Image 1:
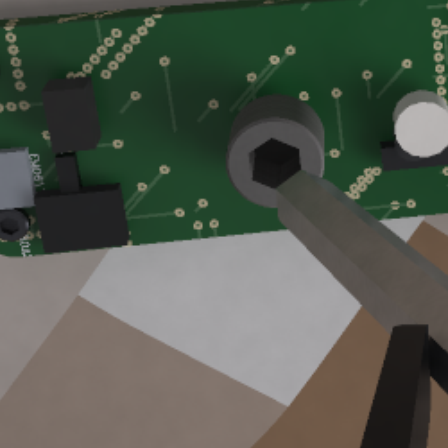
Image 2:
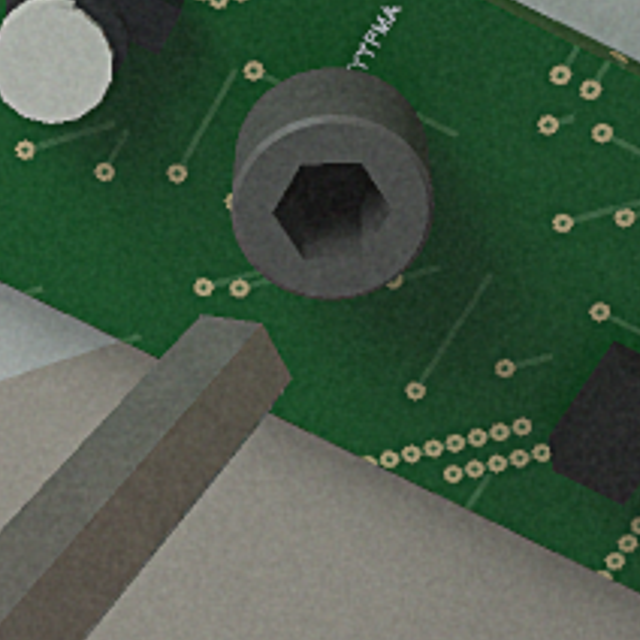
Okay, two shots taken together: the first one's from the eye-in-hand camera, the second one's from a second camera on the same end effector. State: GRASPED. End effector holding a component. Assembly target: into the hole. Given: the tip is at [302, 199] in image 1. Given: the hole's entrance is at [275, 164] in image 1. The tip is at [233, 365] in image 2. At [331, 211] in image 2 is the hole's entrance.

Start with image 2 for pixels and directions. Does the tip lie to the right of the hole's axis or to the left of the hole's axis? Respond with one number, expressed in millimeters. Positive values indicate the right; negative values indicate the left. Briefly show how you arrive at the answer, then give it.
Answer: Tip at [233, 365], hole at [331, 211]
Gap along the axis ≈ 20.6 mm
Pushed straight in, it lands at [243, 229]
Its miss has a component of 88.1 px to the left
Scale that way ≈ 15.97 px/mm
Offset = 88.1 / 15.97 = 5.5 mm
Final answer: -5.5
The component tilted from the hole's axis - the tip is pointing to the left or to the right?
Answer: Right
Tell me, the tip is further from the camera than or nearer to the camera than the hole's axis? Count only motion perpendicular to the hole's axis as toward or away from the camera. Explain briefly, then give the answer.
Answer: Image 2: tip at [233, 365], hole at [331, 211]
Image 1: tip at [302, 199], hole at [275, 164]
Let g be the gap along the axis, d the offset away from image 2's camera, and s the offset to the right in image 2
s ≈ -5.5 mm
In image 2 it looks 8.6 mm out along the axis: 0.37 g + 0.93 d + 0.04 s = 8.6
In image 1 it looks 3.7 mm out along the axis: 0.38 g - 0.72 d + 0.58 s = 3.7
Solving: g = 20.6 mm, d = 1.3 mm
Final answer: Further
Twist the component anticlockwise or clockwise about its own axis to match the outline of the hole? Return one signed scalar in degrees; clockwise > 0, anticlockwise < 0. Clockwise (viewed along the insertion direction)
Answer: -2
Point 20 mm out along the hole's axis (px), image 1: [268, 229]
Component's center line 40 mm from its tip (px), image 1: [416, 302]
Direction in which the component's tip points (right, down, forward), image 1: [-0.41, -0.17, 0.90]
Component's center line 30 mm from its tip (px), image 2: [17, 616]
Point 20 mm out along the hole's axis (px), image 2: [333, 342]
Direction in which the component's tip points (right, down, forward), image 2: [0.47, -0.41, 0.78]
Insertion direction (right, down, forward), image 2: [0.17, -0.43, 0.88]
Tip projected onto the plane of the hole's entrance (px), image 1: [305, 134]
